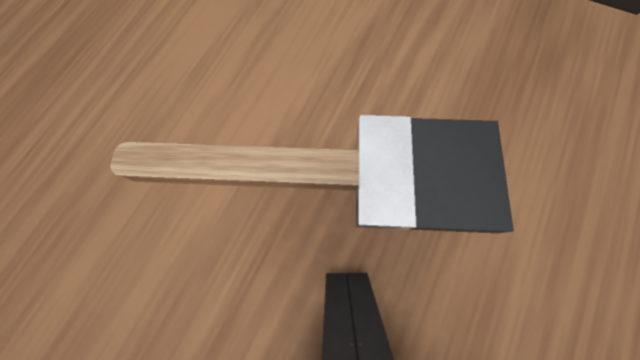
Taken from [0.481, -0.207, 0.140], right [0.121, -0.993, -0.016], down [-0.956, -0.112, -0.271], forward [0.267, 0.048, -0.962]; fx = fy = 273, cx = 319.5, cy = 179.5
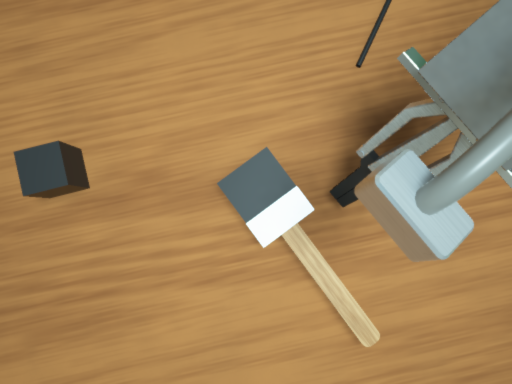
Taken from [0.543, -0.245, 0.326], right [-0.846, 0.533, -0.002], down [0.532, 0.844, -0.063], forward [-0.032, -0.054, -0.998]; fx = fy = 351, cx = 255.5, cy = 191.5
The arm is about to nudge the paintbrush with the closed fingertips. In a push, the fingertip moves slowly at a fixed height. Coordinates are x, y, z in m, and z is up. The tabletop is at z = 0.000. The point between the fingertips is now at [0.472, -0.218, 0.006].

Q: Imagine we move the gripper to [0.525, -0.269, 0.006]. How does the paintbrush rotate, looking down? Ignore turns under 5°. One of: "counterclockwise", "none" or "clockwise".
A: counterclockwise
